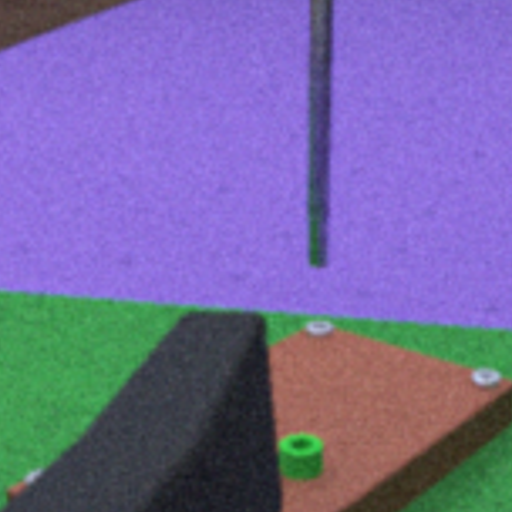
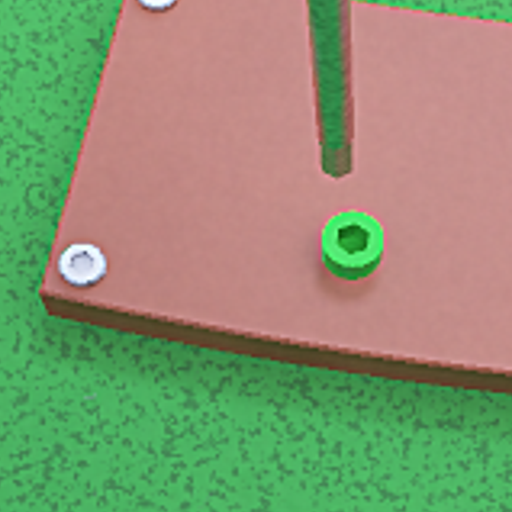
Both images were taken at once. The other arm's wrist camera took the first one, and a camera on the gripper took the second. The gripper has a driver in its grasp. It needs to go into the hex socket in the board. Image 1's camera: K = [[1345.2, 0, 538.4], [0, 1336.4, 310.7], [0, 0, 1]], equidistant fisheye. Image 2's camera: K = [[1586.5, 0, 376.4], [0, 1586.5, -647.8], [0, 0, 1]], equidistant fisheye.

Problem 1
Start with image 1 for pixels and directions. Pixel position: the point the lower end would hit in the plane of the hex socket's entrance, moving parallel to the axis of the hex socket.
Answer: (318, 457)

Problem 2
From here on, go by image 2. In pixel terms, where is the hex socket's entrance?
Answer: (353, 238)

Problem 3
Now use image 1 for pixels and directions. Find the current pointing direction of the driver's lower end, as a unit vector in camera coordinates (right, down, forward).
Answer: [-0.07, 0.90, 0.43]

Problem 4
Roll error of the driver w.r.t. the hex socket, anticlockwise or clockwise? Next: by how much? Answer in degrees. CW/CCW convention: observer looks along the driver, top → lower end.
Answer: Unclear from this view: probably between 3° clockwise and 24° anticlockwise. A closer look or another angle would help.

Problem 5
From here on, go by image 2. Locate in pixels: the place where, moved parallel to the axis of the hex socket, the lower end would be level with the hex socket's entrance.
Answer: (330, 274)

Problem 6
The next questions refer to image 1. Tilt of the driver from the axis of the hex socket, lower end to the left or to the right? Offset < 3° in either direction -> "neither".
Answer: neither

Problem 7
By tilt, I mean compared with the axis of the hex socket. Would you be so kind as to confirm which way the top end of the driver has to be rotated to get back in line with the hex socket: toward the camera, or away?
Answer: Away

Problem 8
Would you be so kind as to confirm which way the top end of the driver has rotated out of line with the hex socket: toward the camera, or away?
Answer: Toward

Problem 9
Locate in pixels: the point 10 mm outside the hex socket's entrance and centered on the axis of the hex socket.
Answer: (300, 401)

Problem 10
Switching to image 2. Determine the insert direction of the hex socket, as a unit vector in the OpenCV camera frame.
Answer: [-0.04, 0.79, 0.61]

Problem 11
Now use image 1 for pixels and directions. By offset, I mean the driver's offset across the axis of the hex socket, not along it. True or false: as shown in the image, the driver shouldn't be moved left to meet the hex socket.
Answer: False

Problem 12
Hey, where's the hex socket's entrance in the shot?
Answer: (301, 444)

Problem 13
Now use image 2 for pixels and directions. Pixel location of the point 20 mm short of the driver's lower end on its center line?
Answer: (333, 97)

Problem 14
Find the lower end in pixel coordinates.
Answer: (337, 164)

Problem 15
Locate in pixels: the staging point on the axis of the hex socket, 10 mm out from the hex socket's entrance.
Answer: (355, 214)

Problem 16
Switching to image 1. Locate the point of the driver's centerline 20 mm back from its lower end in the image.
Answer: (319, 165)

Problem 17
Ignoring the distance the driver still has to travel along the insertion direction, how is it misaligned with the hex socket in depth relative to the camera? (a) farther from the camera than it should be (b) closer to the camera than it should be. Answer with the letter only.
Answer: b

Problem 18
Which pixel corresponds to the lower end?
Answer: (318, 265)
